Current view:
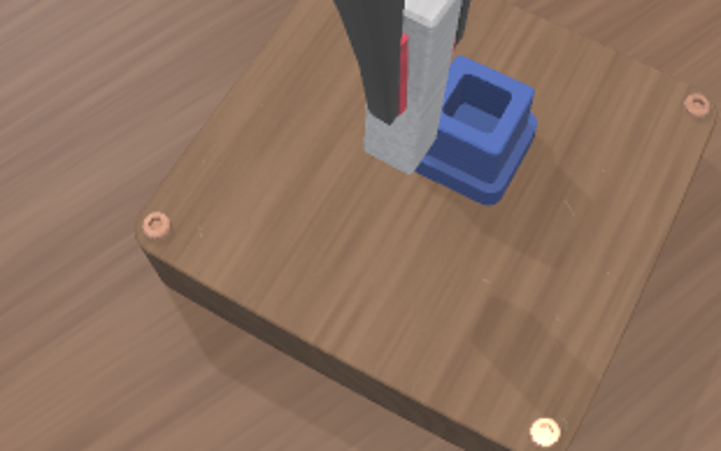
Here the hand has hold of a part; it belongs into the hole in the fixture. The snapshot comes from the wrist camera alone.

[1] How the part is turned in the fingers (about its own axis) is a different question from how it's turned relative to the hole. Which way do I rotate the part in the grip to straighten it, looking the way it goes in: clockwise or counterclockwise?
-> clockwise
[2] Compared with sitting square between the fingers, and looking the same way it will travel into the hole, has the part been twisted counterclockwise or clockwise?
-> counterclockwise
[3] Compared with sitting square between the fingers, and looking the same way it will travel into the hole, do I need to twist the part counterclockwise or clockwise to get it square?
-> clockwise
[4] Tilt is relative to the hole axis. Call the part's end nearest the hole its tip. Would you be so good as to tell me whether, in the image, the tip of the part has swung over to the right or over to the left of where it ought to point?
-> It has swung 4° over to the left.
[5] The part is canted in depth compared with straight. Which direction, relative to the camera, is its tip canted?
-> Toward the camera
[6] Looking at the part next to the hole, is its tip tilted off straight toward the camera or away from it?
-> Its tip is tilted off toward the camera.
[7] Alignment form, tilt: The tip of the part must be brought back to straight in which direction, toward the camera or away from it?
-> The tip must be brought back 3° away from the camera.
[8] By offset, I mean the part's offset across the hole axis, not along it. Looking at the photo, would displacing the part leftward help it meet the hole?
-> No
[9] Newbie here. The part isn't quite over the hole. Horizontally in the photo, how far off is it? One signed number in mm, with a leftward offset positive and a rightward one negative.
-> +13.7 mm
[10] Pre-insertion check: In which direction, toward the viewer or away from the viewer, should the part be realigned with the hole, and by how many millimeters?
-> Away from the viewer, 15.5 mm
